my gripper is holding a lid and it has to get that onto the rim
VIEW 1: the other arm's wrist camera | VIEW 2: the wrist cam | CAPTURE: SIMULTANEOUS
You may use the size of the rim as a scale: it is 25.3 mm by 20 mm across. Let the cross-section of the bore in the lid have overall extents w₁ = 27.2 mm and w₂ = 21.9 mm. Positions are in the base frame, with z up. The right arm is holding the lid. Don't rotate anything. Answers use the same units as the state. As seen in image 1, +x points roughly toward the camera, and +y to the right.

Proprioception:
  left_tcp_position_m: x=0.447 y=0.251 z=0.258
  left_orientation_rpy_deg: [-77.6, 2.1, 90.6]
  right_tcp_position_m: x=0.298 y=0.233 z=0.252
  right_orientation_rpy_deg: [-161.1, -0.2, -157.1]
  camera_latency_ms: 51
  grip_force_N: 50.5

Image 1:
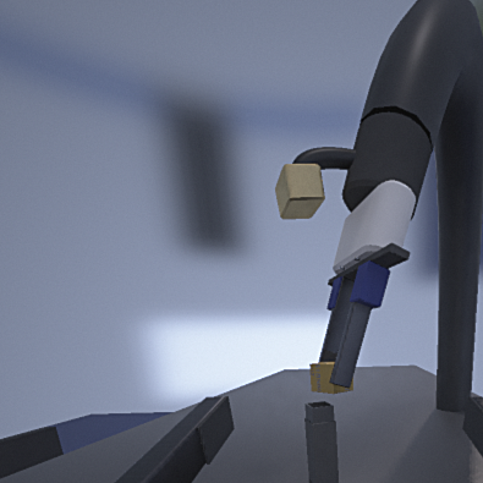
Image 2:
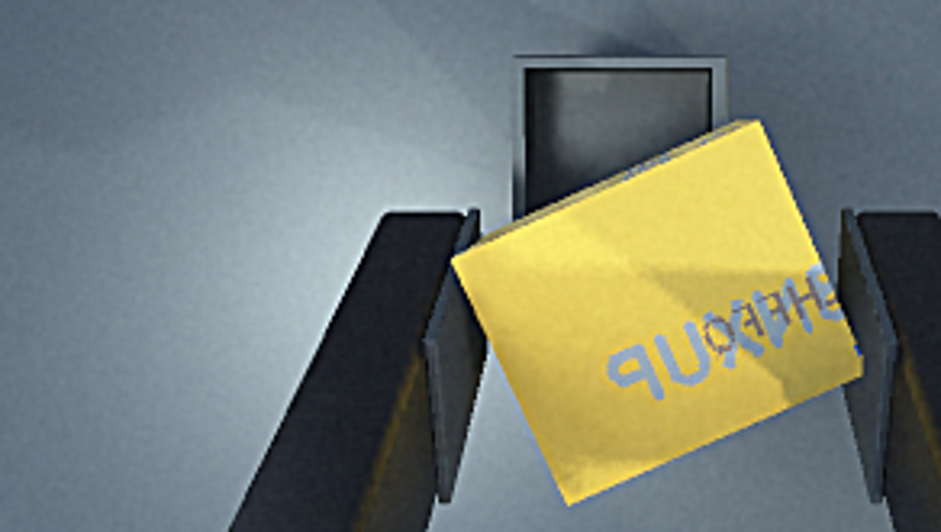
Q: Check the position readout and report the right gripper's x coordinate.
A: 0.298 m
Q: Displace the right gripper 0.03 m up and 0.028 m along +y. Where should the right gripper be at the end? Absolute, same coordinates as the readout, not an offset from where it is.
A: x=0.298 y=0.261 z=0.282
